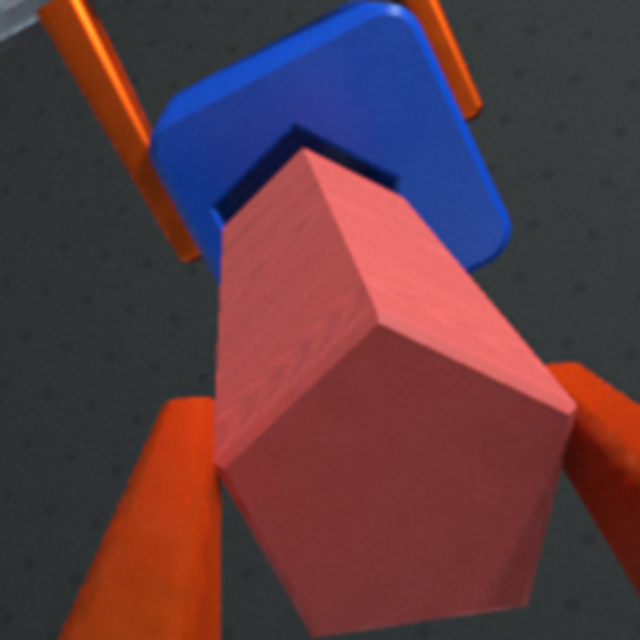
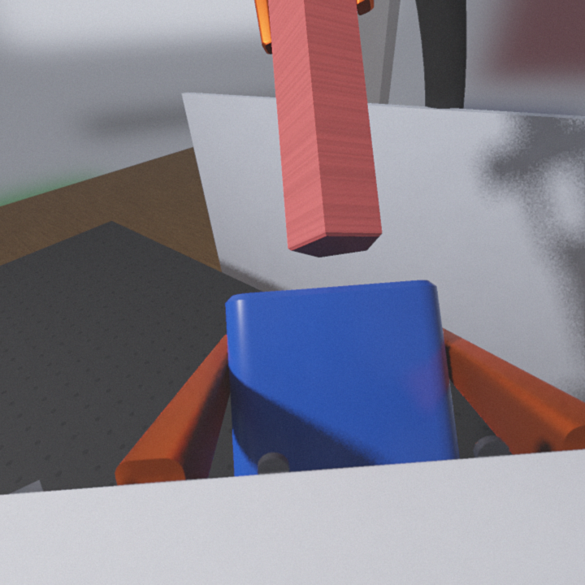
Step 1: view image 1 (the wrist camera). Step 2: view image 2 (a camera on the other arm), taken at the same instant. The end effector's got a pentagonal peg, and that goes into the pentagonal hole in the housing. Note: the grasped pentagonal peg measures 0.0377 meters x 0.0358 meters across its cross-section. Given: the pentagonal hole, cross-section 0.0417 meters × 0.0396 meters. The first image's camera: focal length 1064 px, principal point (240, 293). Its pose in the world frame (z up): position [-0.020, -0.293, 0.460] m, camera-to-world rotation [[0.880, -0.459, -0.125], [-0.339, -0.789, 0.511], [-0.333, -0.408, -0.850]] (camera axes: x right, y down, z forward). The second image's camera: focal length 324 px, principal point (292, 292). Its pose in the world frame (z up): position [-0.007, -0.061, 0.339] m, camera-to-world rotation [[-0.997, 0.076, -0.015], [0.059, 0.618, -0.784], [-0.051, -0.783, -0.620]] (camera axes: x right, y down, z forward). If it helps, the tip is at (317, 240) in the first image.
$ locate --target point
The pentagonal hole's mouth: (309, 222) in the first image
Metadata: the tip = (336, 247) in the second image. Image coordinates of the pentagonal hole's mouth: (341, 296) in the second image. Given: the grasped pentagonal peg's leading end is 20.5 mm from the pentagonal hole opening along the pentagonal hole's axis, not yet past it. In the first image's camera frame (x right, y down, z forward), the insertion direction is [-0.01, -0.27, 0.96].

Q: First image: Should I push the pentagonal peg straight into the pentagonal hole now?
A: Yes. It's lined up and straight, so guide it straight in.
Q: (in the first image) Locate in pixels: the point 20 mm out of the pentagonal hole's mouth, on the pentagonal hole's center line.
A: (316, 242)
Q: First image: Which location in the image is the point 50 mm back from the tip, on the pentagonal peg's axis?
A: (340, 308)
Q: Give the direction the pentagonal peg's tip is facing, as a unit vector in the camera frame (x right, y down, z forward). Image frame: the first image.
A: [-0.01, -0.27, 0.96]
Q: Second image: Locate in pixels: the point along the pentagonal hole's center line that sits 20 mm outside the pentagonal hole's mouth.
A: (337, 248)
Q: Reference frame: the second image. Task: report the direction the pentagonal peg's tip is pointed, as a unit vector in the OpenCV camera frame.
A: [0.08, 0.99, -0.12]
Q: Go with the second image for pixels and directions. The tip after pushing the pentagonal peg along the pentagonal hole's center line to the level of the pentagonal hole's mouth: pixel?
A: (340, 296)
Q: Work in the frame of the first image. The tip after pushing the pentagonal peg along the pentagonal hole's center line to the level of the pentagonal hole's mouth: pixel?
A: (310, 220)
